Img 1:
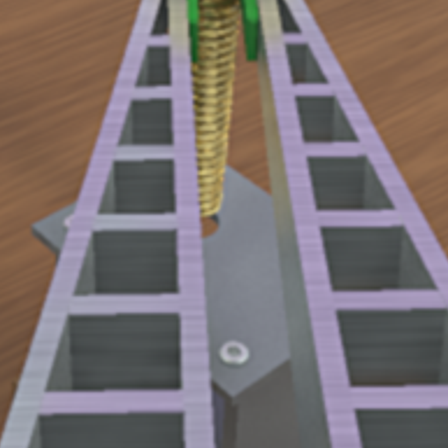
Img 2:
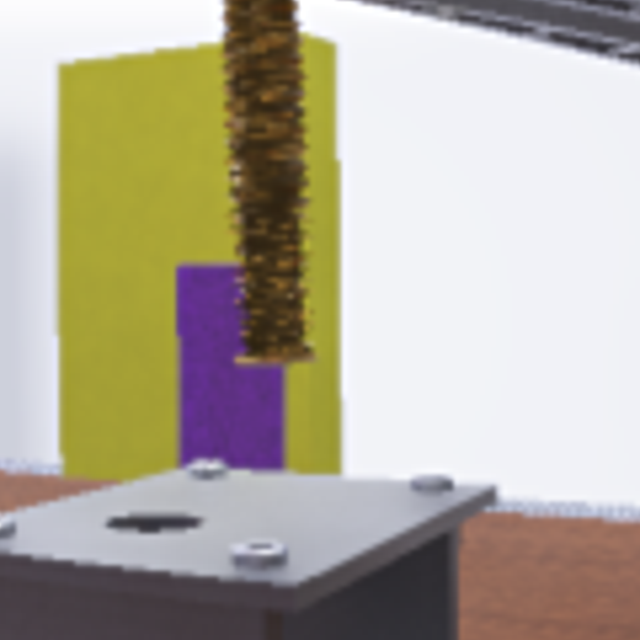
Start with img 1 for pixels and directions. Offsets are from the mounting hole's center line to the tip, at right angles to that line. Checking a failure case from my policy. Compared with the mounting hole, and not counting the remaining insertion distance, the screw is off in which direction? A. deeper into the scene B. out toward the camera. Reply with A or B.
B
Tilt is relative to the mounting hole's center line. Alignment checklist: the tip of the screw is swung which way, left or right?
left
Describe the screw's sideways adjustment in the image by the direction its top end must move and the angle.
Left, 2°
